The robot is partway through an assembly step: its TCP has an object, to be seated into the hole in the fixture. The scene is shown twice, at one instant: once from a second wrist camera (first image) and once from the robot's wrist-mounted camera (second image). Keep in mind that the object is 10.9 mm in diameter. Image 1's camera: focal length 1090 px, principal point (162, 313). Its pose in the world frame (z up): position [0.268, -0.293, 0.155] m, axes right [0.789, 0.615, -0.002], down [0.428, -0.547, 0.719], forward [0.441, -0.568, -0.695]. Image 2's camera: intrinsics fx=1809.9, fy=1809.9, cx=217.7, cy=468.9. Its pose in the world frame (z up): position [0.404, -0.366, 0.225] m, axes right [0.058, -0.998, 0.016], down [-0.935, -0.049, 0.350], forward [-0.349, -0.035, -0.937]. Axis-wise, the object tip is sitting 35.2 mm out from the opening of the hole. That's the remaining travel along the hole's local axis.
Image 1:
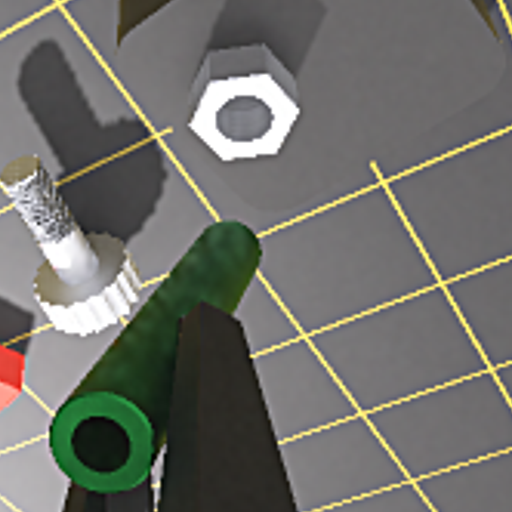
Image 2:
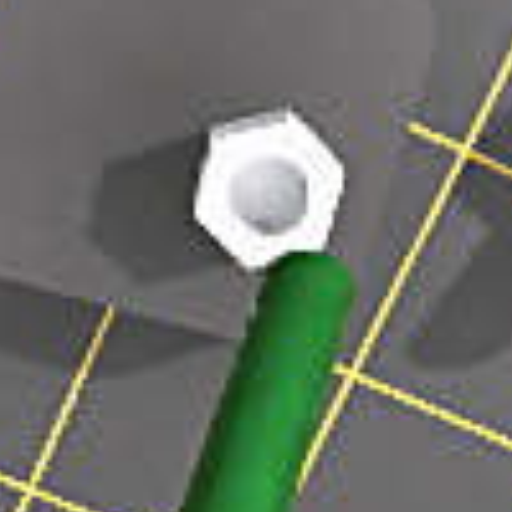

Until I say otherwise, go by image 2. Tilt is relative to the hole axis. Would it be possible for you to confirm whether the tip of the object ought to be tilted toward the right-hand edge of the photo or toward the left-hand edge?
It ought to be tilted toward the left-hand edge.
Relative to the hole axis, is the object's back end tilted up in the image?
No
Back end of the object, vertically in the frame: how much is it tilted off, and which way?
26°, down
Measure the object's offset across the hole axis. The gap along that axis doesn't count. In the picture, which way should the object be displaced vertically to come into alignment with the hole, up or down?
Up
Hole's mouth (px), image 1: (244, 119)
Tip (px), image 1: (228, 252)
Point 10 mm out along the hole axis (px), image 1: (247, 152)
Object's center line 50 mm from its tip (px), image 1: (163, 350)
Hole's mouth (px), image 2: (268, 196)
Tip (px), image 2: (310, 286)
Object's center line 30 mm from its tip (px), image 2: (248, 473)
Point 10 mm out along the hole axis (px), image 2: (272, 213)
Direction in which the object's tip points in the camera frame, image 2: [0.25, -0.72, 0.65]
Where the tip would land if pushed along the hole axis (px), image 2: (293, 218)
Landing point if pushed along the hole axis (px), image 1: (220, 124)
